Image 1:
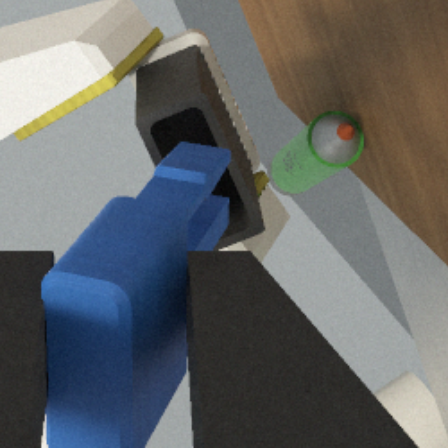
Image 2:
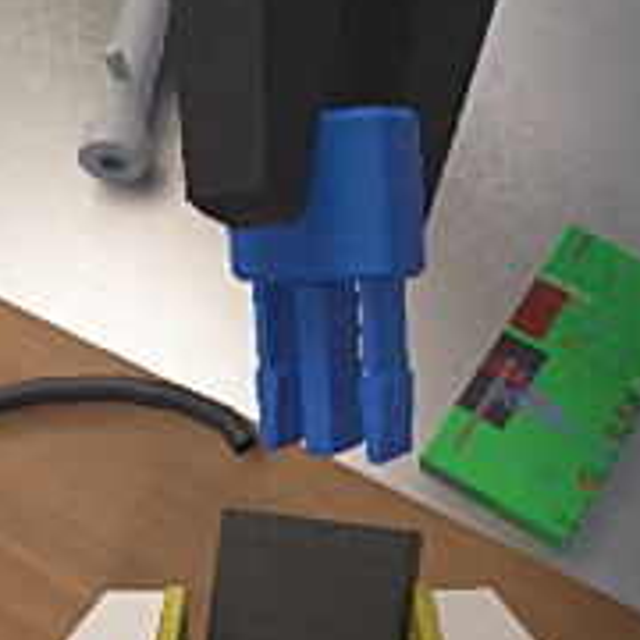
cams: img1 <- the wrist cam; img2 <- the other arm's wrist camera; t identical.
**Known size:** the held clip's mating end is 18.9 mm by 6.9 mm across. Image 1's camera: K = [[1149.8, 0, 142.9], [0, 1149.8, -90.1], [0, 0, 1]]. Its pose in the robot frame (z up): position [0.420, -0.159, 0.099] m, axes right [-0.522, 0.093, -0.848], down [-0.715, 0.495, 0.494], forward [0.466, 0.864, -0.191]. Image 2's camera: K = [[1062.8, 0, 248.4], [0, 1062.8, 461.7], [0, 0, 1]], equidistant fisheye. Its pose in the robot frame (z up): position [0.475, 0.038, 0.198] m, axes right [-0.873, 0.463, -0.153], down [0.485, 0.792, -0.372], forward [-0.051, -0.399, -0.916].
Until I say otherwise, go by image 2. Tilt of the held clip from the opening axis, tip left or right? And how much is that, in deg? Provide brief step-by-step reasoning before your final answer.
Tip at (336, 450)
30 mm back along its center line: (321, 194)
If it were straight, that would be at (364, 208)
The difference has a component of 43.2 px left
At about 8.47 px/mm, that's 43.2 / 8.47 = 5.1 mm
Its rear end leans asin(5.1 / 30) = 10° that way, so its tip points right
Final answer: right, 10°
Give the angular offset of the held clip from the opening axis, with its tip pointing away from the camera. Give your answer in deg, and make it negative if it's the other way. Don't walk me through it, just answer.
19
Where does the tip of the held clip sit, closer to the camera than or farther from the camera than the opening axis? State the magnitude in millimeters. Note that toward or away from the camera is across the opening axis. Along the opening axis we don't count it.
0.0 mm
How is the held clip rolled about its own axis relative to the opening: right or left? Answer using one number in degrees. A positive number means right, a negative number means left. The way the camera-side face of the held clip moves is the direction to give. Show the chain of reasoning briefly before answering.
Across its tip, its midline runs from (279, 443) to (397, 458)
Matched to the opening, that would run from (267, 450) to (407, 450)
So it's rolled about 23° left
Final answer: -23
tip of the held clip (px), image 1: (204, 204)
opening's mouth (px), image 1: (200, 176)
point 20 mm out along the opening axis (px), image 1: (208, 245)
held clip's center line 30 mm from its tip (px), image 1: (117, 332)
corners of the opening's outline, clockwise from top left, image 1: (146, 125), (199, 103), (253, 226), (202, 246)
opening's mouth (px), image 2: (325, 520)
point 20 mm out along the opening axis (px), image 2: (346, 354)
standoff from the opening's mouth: 8.4 mm
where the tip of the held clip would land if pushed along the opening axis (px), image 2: (327, 521)
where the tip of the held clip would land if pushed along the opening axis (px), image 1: (201, 177)
